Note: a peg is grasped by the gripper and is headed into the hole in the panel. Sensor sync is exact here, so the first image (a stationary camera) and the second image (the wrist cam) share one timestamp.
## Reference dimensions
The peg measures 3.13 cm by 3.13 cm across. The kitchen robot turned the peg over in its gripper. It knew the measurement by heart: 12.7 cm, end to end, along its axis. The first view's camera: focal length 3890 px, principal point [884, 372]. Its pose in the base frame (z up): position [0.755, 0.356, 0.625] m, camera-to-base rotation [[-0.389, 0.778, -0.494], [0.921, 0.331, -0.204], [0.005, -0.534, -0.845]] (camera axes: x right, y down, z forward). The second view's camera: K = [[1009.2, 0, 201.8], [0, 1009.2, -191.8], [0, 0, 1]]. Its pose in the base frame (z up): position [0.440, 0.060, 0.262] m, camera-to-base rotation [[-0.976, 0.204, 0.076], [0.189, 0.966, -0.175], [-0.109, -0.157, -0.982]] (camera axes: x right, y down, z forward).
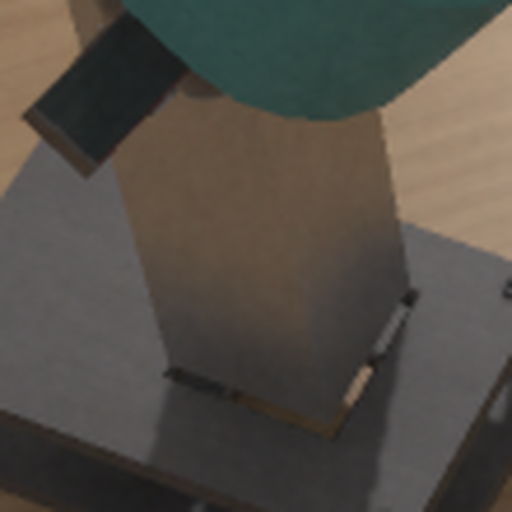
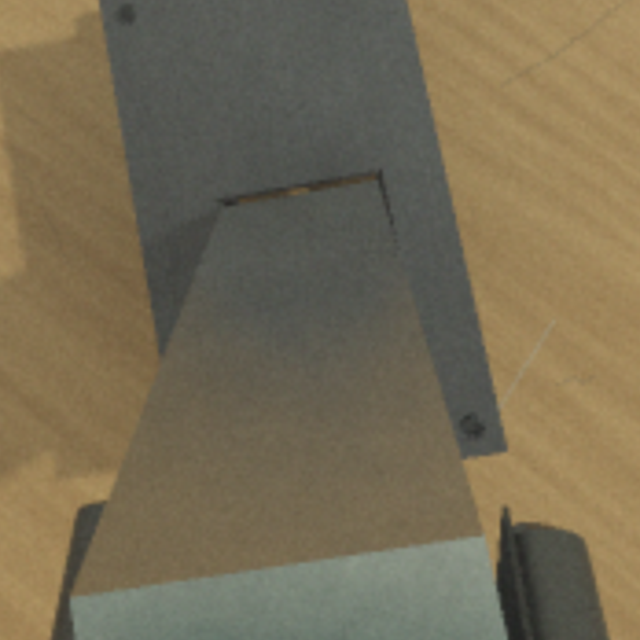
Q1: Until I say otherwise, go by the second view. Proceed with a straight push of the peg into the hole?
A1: Yes. It's lined up and straight, so push it straight in.

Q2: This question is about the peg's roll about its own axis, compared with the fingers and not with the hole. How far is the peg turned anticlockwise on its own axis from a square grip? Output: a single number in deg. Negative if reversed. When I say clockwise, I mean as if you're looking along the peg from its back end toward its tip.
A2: 11
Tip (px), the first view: [290, 324]
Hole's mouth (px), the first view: [293, 333]
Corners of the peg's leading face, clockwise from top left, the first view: [253, 227], [410, 285], [329, 424], [168, 364]
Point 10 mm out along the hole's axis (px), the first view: [286, 302]
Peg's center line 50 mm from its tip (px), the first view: [252, 158]
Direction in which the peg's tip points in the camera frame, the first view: [-0.01, 0.53, 0.85]
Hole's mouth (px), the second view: [315, 272]
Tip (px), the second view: [315, 277]
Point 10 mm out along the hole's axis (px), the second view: [315, 288]
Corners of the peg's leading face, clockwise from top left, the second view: [221, 207], [377, 179], [413, 349], [252, 375]
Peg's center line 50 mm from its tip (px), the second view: [316, 379]
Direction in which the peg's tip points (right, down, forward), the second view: [0.11, 0.16, 0.98]
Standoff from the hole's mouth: 3.1 mm
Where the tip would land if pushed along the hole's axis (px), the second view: [315, 272]
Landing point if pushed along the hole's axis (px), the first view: [292, 333]

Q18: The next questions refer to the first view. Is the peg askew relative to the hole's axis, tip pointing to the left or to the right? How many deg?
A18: 0°
